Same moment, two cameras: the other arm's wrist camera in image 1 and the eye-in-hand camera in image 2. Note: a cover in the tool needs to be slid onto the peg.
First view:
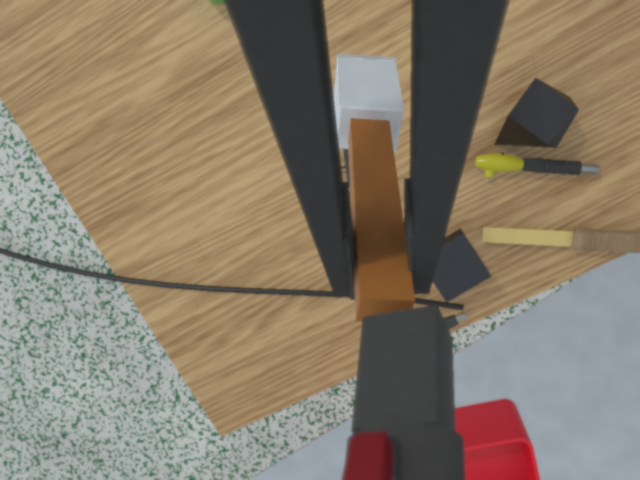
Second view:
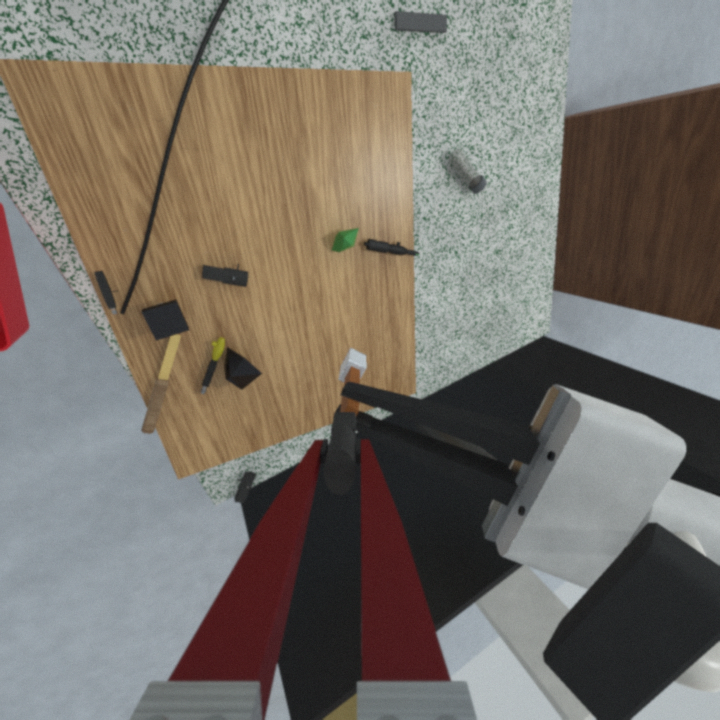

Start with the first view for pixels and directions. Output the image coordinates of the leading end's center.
(407, 327)
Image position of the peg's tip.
(384, 311)
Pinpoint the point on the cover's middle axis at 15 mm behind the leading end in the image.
(405, 398)
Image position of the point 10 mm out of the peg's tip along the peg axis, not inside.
(388, 354)
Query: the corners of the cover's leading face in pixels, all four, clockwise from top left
(361, 315), (437, 303), (453, 339), (381, 349)
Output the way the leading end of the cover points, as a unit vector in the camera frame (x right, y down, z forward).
[0.13, -0.71, 0.70]
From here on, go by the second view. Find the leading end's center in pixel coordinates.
(344, 425)
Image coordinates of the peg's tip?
(348, 415)
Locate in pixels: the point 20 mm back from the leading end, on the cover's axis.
(343, 440)
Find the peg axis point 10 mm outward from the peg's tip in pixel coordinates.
(348, 425)
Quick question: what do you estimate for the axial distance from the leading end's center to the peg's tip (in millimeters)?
3.5
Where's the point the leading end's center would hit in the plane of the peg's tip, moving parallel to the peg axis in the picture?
(345, 421)
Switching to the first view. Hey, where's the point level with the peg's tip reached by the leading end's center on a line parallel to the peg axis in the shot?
(405, 312)
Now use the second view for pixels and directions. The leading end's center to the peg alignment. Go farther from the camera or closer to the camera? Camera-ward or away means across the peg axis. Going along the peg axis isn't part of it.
closer
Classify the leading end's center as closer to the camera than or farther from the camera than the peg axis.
farther
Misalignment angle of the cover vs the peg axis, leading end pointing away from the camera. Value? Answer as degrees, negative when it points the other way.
7
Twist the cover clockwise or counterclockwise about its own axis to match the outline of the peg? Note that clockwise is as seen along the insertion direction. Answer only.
clockwise
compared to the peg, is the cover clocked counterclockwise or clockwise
counterclockwise
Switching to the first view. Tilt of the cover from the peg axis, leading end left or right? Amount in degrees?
7° right
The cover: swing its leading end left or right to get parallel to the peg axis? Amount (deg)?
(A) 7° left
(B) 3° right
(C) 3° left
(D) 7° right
A
